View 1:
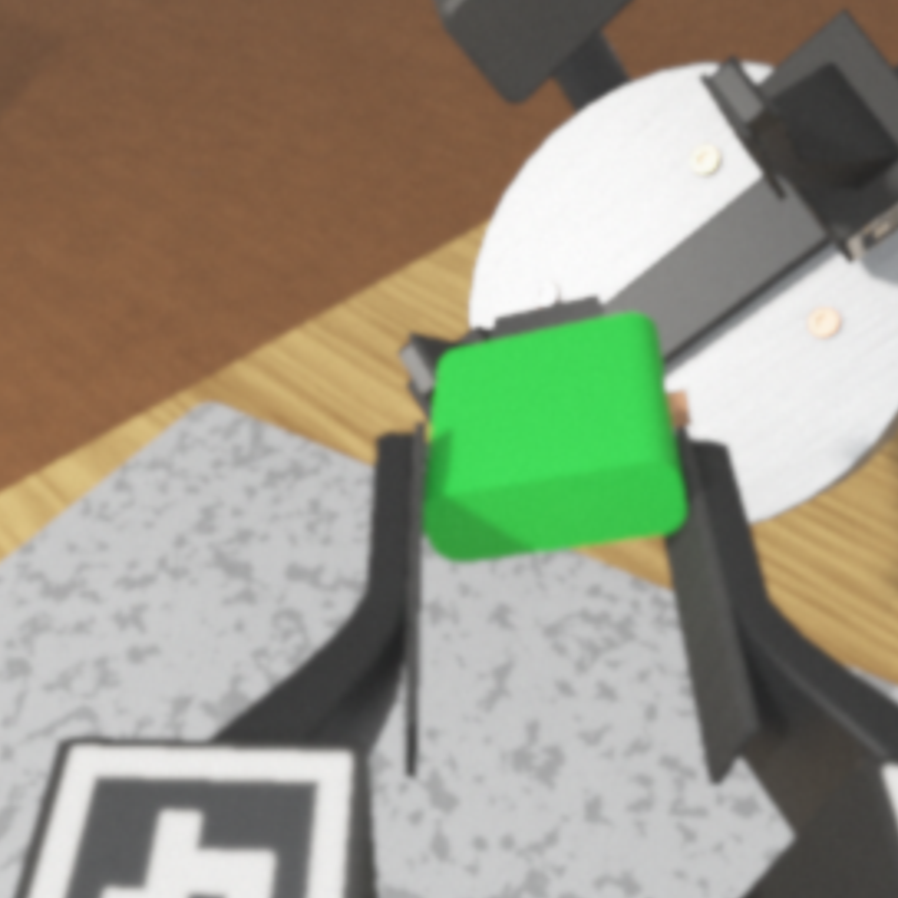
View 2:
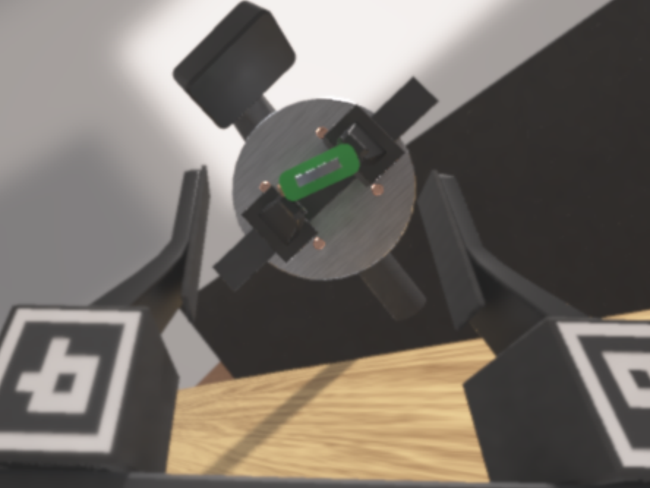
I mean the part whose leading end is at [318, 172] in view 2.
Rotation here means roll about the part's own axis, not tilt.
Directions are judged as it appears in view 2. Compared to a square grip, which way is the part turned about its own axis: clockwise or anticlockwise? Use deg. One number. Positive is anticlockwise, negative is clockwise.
-18.7
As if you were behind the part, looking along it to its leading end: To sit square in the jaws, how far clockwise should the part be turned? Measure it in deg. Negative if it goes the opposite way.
18.7
